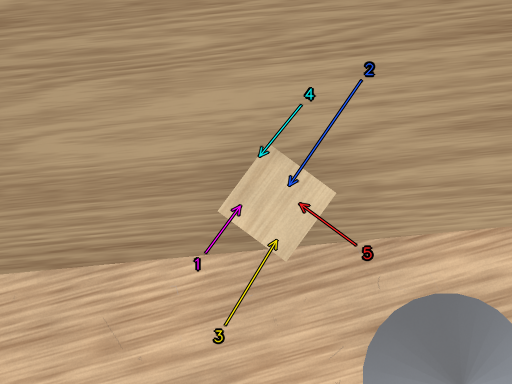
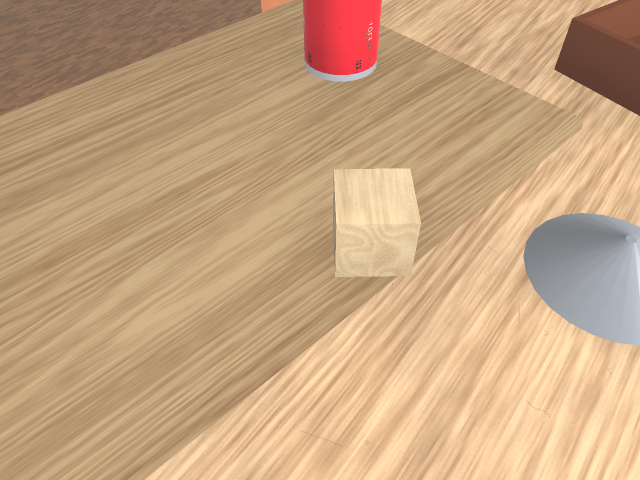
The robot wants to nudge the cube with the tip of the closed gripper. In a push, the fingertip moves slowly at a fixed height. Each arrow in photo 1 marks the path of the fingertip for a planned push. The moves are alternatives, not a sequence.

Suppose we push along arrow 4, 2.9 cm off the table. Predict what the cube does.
It slides, and turns counterclockwise by about 20° (seen from above).

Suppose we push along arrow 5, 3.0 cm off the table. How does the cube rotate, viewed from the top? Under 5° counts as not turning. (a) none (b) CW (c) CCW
c

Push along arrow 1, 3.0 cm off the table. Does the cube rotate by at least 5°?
Yes.
